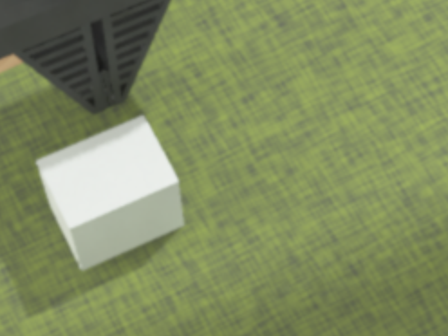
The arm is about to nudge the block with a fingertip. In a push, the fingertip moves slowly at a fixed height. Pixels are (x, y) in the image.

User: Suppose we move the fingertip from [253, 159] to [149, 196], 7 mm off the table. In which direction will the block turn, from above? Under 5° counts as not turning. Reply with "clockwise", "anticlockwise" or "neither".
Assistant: neither
